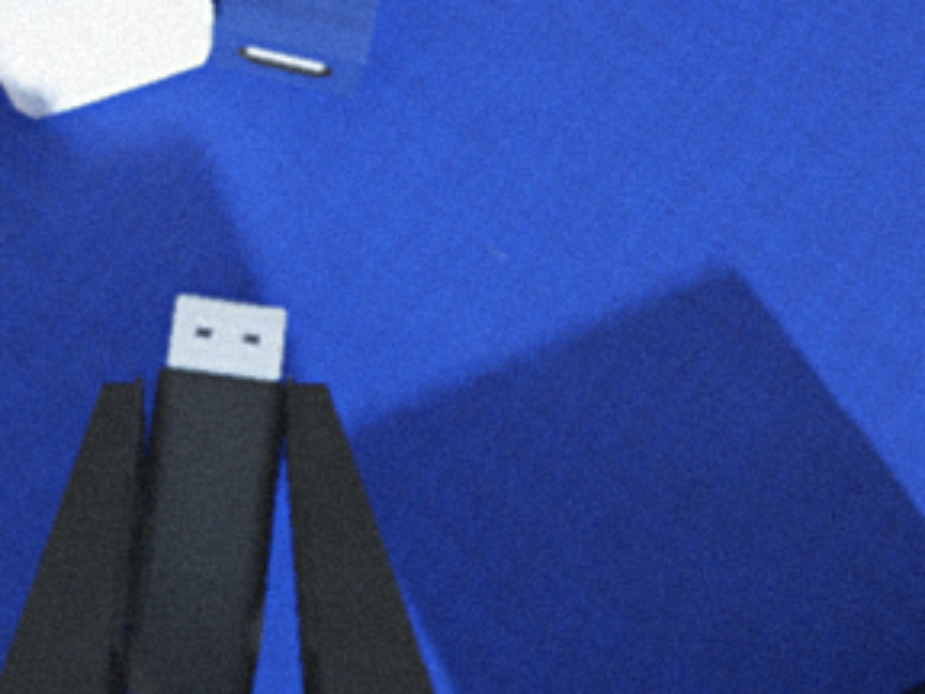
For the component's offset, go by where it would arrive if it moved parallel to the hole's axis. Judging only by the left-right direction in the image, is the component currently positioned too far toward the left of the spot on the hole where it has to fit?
No
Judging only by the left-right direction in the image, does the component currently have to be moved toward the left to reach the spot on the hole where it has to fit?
Yes
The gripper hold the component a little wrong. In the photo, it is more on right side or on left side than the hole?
Right side
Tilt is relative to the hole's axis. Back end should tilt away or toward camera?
toward
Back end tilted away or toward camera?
away
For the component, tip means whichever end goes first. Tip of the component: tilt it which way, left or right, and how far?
7° to the right
